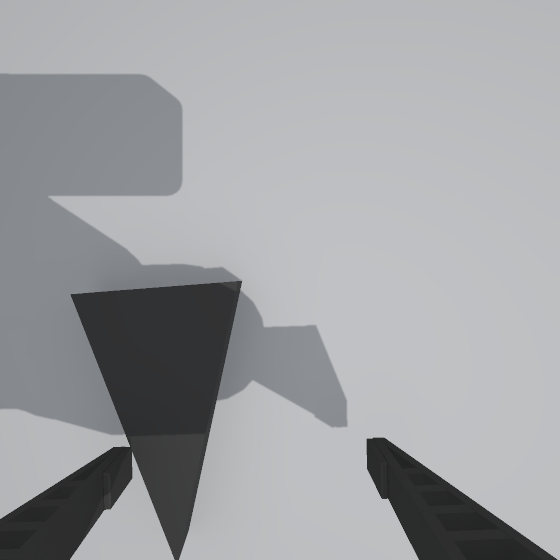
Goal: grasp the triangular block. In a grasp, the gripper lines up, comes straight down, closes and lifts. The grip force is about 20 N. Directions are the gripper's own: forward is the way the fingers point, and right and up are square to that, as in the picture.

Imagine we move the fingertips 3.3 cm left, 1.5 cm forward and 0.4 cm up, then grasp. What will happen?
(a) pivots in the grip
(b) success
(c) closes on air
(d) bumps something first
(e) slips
b

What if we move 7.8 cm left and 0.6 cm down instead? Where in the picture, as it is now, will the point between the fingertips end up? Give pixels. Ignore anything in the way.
(35, 481)

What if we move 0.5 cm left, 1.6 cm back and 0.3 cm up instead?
(232, 473)
